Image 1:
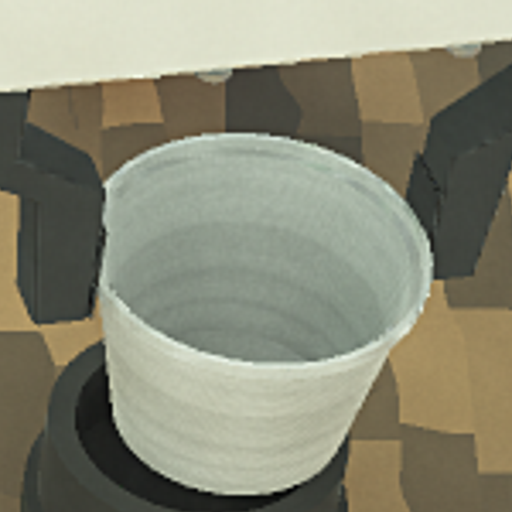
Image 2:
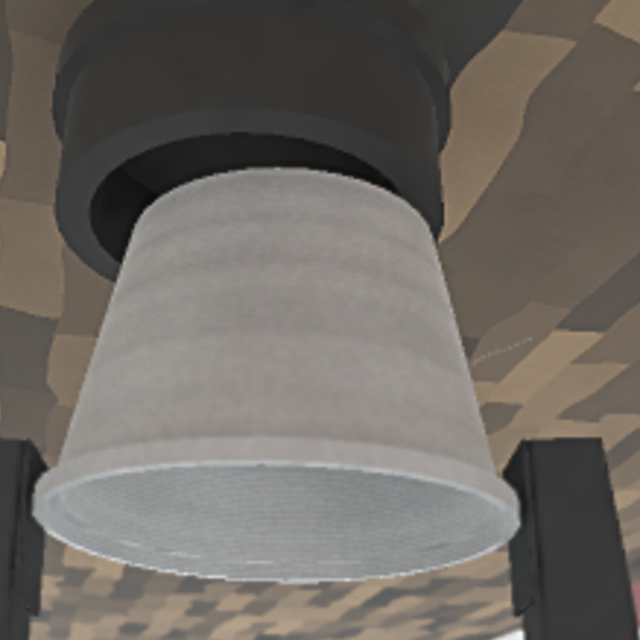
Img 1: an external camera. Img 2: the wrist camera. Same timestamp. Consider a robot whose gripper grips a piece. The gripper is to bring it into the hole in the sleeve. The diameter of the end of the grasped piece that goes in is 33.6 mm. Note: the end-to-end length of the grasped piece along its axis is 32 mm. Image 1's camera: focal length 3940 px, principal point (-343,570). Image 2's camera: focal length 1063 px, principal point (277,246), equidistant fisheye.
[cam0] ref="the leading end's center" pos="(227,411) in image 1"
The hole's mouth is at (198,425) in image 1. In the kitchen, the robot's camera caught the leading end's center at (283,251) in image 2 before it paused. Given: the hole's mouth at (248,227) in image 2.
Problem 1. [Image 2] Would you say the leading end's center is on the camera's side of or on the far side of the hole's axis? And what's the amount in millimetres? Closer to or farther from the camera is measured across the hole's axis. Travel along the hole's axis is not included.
far side, 0.4 mm

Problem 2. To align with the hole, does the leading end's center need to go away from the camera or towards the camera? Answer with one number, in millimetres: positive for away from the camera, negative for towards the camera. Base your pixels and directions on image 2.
-0.4

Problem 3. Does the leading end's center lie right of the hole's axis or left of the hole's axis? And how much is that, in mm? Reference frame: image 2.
right, 3.9 mm

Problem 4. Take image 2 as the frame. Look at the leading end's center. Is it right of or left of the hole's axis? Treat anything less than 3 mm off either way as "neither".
right

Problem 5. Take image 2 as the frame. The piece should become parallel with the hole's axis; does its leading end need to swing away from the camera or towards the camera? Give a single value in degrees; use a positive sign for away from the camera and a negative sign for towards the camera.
1

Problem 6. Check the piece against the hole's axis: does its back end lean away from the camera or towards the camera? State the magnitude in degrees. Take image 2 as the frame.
away, 1 deg
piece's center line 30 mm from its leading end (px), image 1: (256,258)
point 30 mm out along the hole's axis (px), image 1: (227,272)
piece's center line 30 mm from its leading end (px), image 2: (276,514)
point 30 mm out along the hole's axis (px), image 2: (242,485)
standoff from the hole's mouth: 2.8 mm
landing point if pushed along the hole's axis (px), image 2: (283,230)
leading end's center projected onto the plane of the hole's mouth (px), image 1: (225,425)
